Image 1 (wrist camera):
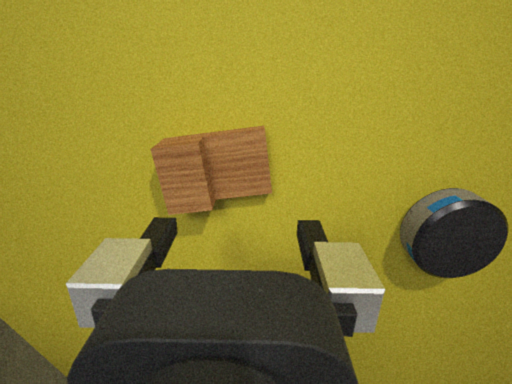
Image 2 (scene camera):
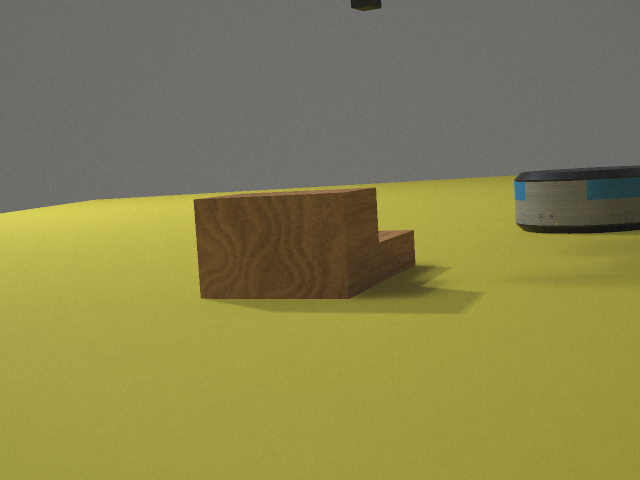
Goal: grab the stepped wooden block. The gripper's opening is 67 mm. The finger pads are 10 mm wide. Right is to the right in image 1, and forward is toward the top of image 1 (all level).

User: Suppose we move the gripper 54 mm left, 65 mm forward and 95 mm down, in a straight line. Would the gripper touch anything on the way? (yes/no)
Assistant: no

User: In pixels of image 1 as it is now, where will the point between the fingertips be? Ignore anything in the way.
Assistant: (173, 90)

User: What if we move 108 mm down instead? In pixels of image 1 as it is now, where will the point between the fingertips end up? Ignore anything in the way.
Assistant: (244, 165)

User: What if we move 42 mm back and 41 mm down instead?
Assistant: (242, 247)
